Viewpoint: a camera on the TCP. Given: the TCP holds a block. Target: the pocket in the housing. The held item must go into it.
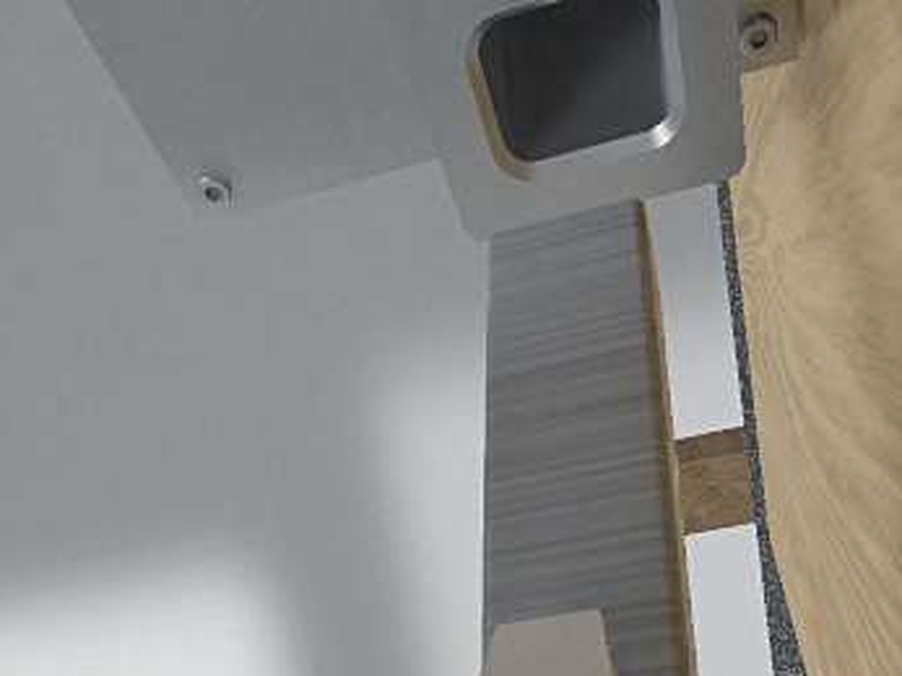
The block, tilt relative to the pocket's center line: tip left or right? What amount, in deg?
Right, 1 deg

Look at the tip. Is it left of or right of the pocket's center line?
Left

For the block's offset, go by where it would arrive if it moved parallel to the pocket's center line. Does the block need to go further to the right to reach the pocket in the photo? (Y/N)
Y

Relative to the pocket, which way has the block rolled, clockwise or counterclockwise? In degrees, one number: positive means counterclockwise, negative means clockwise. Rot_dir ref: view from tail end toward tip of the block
0

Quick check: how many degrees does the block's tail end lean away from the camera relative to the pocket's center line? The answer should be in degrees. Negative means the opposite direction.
-5

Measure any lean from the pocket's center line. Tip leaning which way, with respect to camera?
Away from the camera.
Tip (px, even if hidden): (575,267)
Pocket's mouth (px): (577,86)
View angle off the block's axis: 36 deg

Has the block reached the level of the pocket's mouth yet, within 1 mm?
No
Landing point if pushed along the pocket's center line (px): (563,89)
